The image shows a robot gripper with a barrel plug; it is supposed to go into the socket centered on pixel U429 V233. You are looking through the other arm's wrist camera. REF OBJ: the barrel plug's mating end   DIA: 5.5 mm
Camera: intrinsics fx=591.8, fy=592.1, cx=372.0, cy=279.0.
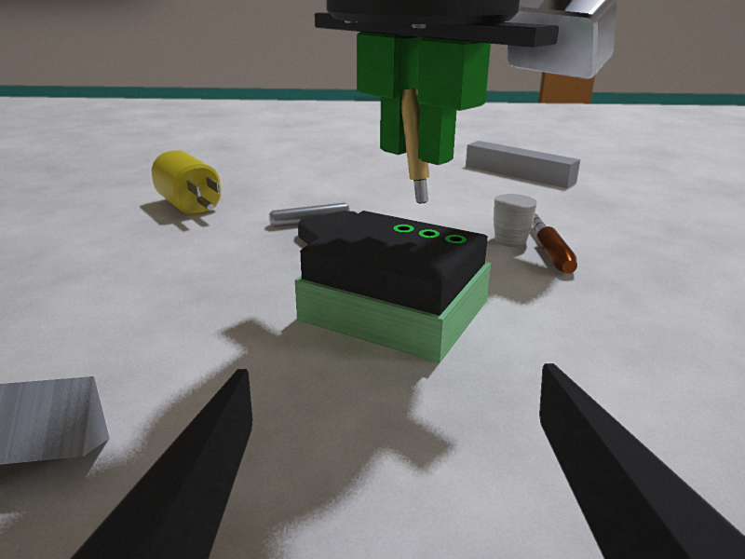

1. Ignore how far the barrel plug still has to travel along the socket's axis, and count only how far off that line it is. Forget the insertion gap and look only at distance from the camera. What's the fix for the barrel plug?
Move it away from the camera.
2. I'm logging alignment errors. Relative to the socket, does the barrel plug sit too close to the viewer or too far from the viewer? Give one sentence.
It sits too close to the viewer.
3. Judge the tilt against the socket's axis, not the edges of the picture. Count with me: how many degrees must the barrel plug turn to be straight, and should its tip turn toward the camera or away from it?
6 degrees, away from the camera.
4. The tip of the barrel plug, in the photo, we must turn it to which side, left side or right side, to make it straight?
left
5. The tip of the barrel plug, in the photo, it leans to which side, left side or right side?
right
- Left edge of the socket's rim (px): [422, 233]
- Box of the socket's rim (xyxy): [422, 231, 435, 236]
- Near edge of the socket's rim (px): [429, 236]
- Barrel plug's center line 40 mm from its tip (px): [411, 107]
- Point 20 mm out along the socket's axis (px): [431, 191]
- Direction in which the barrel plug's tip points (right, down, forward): [0.14, 0.93, 0.34]
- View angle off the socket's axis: 68°
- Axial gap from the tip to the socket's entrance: 16 mm
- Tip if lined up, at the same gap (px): [431, 199]
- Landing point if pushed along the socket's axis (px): [420, 237]
